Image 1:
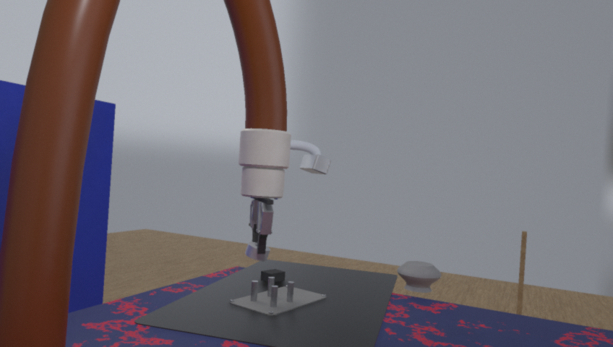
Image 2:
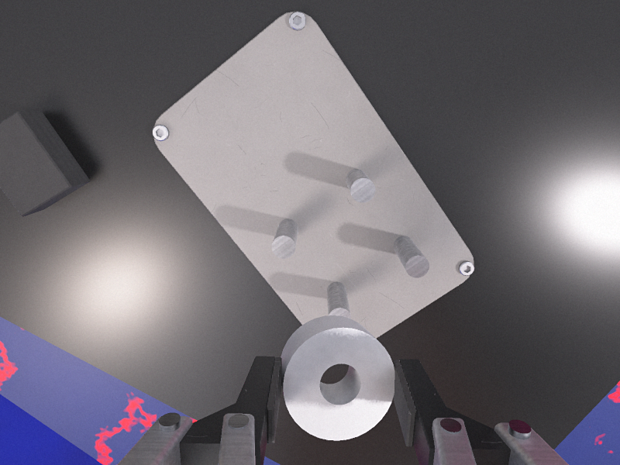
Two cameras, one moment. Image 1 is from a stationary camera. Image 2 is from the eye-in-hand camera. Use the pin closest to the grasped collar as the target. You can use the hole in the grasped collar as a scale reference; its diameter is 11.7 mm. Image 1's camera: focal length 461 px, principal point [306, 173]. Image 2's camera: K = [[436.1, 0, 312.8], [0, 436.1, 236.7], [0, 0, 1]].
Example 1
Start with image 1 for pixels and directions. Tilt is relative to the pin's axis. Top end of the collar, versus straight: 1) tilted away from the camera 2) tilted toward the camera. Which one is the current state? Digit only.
2
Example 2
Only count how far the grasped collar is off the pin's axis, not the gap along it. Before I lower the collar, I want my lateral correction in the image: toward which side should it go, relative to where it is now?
The right.
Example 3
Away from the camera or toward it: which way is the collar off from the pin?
away
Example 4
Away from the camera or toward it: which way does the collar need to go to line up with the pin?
toward
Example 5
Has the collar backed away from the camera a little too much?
Yes
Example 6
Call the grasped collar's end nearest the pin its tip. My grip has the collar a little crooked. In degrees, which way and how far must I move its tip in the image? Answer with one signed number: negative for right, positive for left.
-14°
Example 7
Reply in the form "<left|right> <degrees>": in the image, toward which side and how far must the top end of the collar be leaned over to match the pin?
left 14
